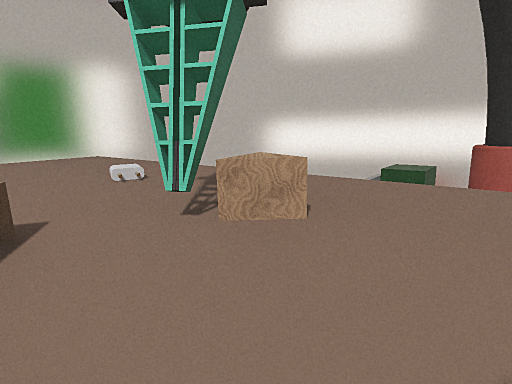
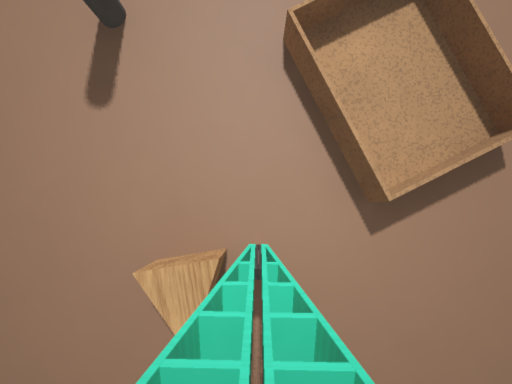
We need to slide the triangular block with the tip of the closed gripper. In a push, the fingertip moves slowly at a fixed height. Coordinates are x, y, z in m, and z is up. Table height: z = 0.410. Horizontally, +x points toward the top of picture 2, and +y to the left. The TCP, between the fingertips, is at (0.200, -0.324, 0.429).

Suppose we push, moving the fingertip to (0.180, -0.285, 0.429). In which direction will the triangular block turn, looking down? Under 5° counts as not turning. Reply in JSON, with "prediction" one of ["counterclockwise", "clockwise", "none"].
{"prediction": "counterclockwise"}
